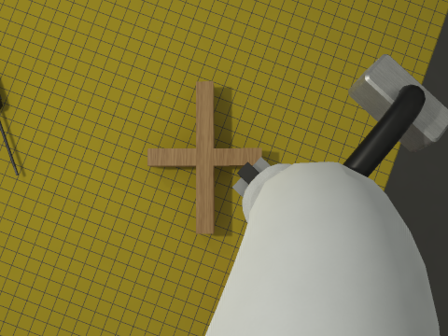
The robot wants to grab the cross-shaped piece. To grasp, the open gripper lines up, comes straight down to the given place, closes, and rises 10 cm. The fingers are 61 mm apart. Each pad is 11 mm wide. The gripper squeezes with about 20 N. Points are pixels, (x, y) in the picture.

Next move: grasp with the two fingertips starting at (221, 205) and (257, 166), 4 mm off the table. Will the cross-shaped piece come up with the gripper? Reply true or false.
false
